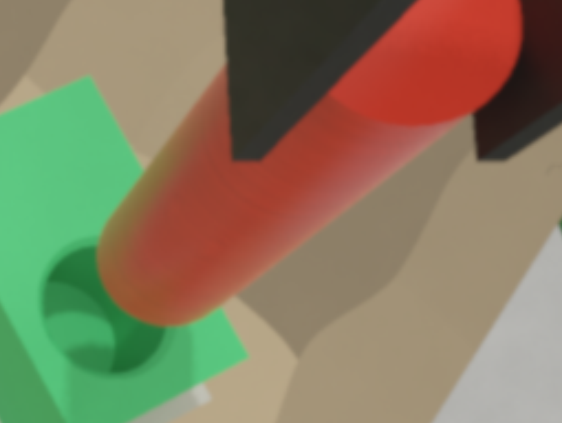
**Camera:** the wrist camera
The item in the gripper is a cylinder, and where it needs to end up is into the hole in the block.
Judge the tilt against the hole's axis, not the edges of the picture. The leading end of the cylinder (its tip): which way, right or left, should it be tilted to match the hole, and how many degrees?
Left, 12°
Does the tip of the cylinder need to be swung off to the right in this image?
No.
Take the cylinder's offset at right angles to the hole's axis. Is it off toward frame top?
Yes
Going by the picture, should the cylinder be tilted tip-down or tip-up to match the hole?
tip-down
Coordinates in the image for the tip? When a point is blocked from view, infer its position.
(167, 257)
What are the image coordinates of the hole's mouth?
(108, 306)
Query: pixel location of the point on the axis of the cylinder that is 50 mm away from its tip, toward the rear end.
(251, 172)
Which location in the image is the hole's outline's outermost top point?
(105, 243)
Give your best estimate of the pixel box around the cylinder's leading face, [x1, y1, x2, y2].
[97, 190, 237, 326]
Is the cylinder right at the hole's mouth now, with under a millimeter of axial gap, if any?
No
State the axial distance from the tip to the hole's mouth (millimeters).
27.5 mm
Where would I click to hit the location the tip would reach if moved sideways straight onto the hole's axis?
(170, 265)
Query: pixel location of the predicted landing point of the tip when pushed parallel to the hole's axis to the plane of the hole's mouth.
(105, 299)
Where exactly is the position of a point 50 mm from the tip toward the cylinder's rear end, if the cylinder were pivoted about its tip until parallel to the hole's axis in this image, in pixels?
(317, 155)
